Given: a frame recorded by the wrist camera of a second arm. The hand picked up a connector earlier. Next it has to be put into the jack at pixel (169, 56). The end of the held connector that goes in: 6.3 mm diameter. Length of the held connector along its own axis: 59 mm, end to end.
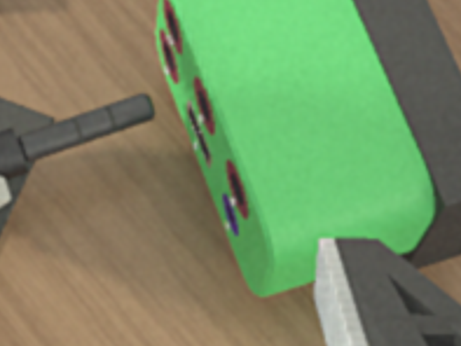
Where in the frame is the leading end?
(151,104)

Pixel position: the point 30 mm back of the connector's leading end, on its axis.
(19,150)

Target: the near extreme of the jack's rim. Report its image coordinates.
(172,55)

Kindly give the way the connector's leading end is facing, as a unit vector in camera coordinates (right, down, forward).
[0.94, -0.33, 0.08]

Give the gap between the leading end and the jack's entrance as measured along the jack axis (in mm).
8 mm

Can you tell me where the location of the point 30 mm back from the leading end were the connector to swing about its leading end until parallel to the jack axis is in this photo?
(18,144)

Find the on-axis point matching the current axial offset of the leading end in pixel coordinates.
(134,66)

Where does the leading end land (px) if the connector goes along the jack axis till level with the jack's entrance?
(186,94)

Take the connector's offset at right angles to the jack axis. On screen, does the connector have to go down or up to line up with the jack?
Up

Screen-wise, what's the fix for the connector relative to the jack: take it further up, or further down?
Take it further up on the screen.

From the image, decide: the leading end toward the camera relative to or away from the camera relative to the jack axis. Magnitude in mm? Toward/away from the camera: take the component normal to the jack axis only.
Can't tell exactly from this view: probably between 14 mm toward and 3 mm toward. I'd look again from closer, or from another side.
